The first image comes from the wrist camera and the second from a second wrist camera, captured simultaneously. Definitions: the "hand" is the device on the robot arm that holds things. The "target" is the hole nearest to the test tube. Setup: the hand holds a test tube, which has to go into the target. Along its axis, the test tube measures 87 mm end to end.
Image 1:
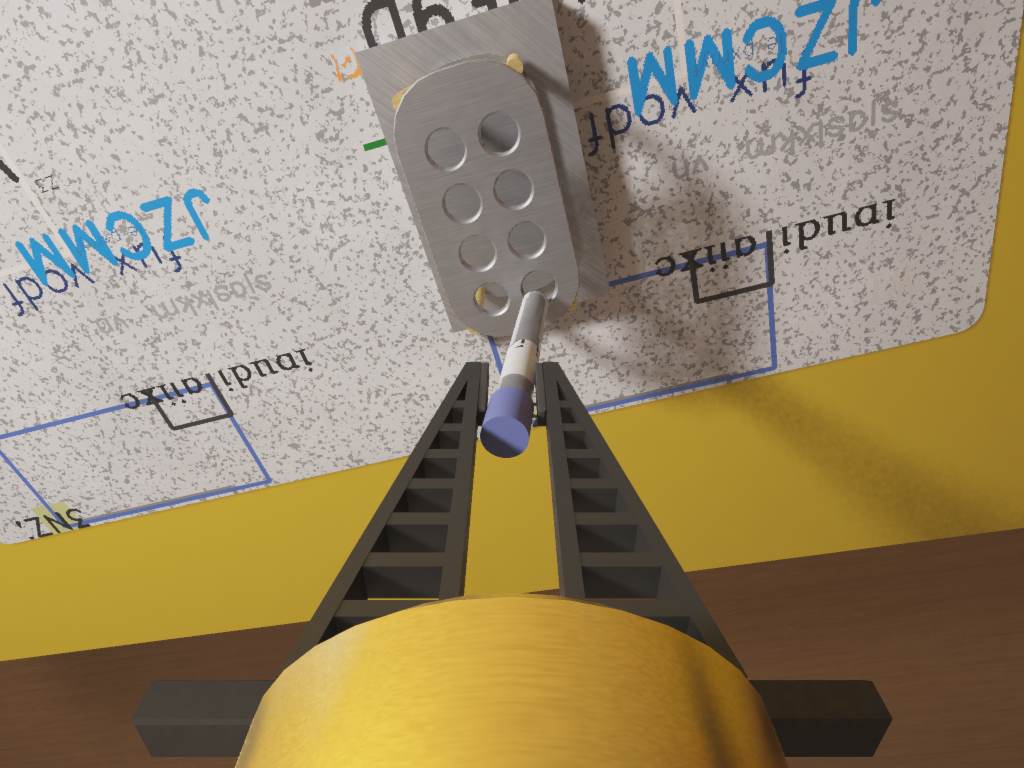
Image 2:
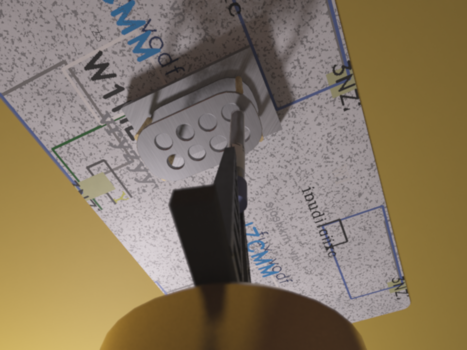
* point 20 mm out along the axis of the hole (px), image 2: (230, 123)
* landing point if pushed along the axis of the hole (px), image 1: (535, 299)
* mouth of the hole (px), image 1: (539, 287)
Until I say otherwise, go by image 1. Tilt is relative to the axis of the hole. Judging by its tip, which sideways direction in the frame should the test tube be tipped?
Left
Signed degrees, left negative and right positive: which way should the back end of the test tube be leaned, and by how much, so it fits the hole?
+6°
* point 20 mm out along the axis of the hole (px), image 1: (541, 310)
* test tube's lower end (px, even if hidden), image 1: (535, 302)
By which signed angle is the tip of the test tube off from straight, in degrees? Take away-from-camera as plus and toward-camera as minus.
+4°
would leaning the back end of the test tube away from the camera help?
yes
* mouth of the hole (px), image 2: (230, 112)
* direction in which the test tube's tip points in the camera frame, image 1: [0.11, -0.46, 0.88]
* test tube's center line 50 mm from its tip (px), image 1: (521, 364)
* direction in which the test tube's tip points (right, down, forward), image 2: [0.03, -0.60, 0.80]
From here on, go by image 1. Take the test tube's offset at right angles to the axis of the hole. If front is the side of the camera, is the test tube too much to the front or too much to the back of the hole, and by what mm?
Too much to the back, 4.2 mm.
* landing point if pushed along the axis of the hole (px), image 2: (237, 113)
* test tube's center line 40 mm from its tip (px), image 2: (236, 147)
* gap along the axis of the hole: 2.9 mm
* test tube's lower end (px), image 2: (237, 114)
